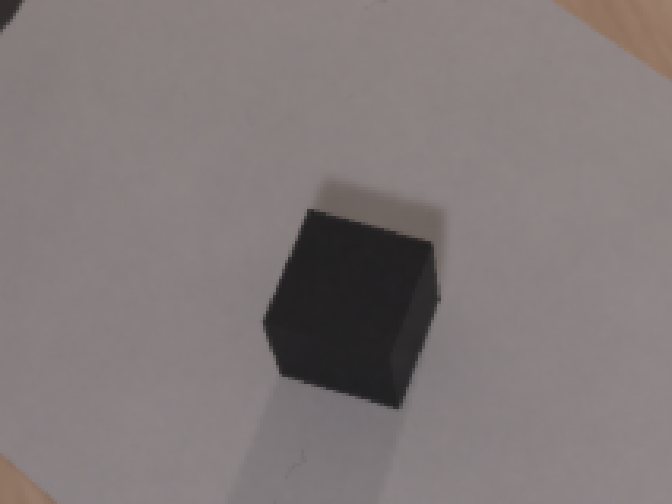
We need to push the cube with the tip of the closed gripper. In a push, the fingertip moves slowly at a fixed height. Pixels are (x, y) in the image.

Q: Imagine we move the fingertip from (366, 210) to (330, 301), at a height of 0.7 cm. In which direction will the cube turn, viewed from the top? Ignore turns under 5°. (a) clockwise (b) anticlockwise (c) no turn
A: b
